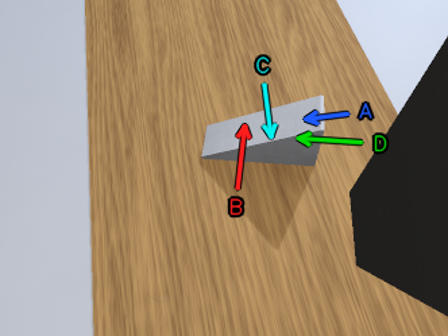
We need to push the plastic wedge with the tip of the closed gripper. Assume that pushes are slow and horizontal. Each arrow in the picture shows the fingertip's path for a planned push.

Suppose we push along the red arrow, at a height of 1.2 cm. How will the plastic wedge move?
It slides, and turns clockwise by about 40° (seen from above).
